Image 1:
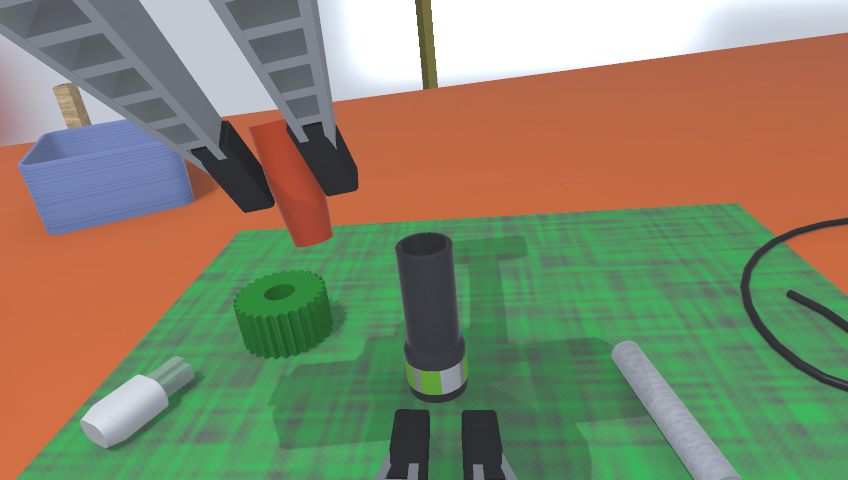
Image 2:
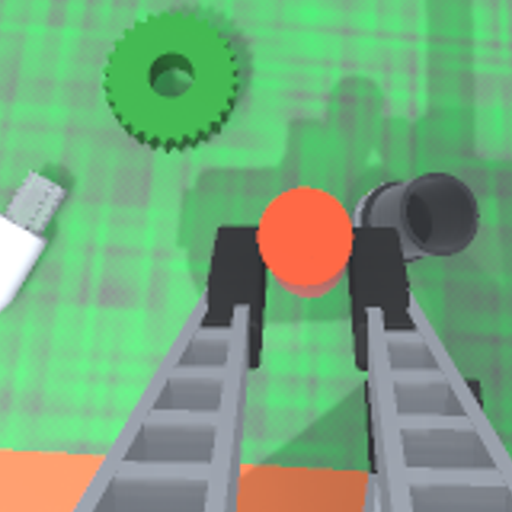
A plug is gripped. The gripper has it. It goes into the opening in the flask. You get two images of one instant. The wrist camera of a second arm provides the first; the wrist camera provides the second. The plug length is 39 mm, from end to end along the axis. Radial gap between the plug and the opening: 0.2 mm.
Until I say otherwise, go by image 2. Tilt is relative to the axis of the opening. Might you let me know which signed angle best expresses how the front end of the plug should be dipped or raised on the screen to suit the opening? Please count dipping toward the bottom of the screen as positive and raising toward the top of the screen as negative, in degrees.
-9.1°
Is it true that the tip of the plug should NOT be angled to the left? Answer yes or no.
no
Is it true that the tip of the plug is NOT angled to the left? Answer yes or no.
yes
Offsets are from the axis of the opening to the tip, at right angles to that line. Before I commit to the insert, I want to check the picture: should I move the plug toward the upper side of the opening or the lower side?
Move it toward the upper side in the picture.
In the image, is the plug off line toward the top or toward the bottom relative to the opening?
Toward the bottom
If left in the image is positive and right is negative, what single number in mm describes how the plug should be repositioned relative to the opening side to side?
-34.1 mm
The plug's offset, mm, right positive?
-34.1 mm
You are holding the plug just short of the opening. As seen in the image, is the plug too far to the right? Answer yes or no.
No
